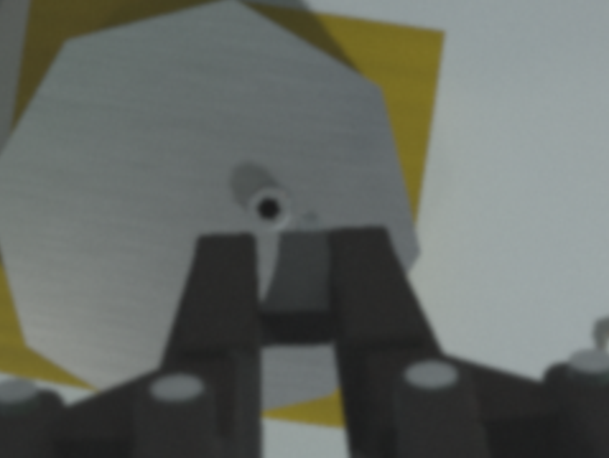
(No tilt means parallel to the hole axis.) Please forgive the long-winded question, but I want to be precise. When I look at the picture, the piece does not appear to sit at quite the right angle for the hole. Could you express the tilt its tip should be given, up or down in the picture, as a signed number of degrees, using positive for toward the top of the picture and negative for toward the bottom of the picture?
-5°
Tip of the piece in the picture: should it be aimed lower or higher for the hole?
lower
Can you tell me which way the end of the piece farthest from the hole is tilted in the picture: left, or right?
Left
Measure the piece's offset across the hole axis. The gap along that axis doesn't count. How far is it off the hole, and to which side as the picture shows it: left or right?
7.4 mm to the right
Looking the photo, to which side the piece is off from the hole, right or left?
Right
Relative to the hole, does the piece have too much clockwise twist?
No.
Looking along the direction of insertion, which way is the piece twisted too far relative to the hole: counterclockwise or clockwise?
counterclockwise
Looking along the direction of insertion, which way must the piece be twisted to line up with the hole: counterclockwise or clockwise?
clockwise
